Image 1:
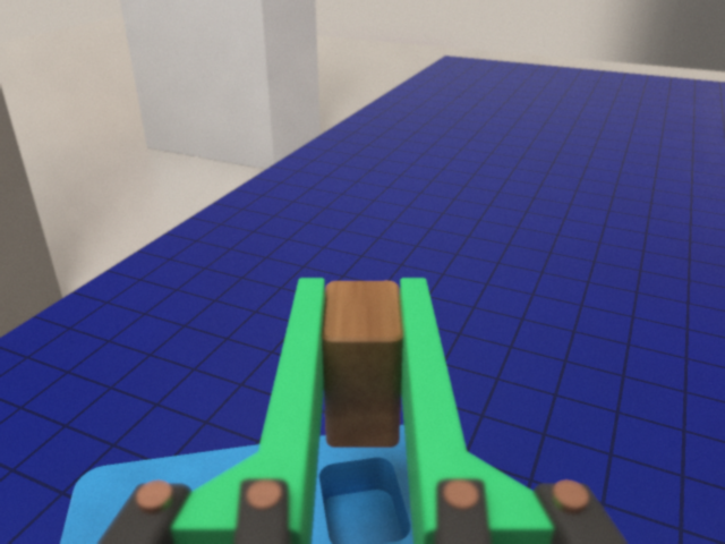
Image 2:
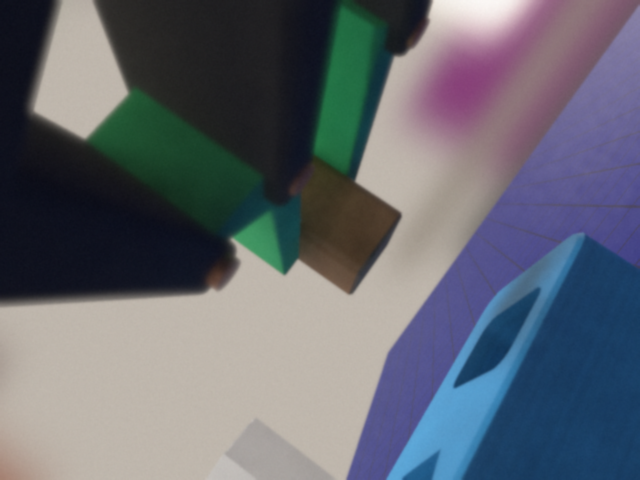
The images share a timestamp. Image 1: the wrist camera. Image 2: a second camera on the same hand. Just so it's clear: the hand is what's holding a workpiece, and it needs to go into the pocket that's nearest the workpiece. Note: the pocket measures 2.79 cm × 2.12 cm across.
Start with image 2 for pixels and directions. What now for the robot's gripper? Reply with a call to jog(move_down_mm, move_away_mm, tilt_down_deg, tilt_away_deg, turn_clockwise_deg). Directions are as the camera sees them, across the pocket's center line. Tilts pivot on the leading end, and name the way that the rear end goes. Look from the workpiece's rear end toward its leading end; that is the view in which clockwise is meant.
jog(0.0, 0.0, 0, -1, -11)
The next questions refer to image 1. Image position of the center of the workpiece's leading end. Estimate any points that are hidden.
[362, 413]
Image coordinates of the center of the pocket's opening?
[362, 499]
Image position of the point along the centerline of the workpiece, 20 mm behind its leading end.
[362, 346]
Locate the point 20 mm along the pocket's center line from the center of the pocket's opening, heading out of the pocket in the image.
[362, 446]
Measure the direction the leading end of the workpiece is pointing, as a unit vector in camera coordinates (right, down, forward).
[0.00, 0.87, 0.50]
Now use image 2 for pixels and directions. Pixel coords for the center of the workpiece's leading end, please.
[375, 257]
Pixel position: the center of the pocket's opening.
[494, 340]
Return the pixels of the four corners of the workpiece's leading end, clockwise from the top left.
[403, 214], [387, 244], [351, 295], [360, 273]
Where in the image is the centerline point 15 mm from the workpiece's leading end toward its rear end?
[320, 220]
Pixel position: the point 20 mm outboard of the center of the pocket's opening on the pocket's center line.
[416, 286]
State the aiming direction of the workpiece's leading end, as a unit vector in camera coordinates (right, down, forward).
[0.81, 0.56, -0.15]
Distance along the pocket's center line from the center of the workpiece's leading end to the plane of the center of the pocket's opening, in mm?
30.9 mm
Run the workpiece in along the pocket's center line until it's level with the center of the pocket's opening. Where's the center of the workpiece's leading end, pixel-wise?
[494, 340]
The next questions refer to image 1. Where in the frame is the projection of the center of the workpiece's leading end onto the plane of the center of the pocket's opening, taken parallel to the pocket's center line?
[362, 500]
